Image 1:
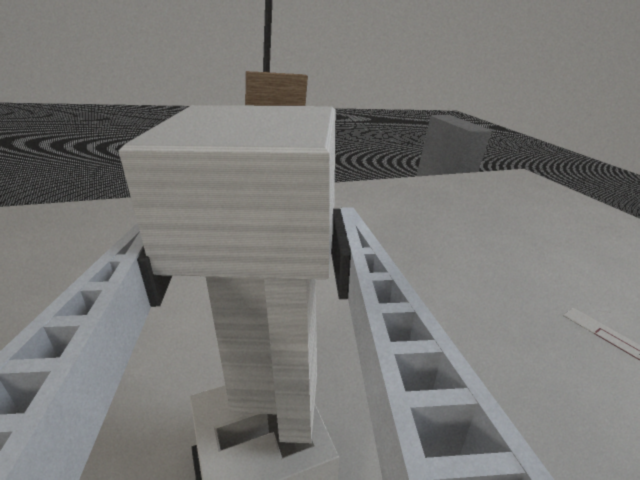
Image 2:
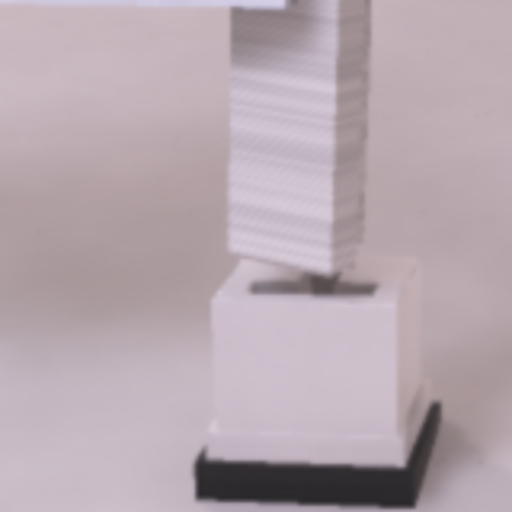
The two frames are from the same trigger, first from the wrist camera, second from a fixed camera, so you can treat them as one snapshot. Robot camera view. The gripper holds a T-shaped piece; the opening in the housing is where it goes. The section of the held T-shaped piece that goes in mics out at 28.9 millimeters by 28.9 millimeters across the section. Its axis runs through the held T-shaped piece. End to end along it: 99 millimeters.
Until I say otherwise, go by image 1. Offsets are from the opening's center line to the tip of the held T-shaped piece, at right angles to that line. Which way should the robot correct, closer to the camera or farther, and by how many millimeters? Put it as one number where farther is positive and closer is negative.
-1 mm
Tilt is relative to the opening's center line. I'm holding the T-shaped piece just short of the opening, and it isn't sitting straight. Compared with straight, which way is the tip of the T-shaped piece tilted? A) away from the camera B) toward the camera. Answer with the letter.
B
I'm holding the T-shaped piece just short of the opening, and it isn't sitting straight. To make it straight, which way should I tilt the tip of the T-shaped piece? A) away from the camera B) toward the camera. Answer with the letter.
A
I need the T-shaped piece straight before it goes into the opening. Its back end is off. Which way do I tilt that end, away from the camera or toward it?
Toward the camera.
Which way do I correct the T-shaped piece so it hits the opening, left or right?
left
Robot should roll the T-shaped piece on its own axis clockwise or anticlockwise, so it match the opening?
anticlockwise
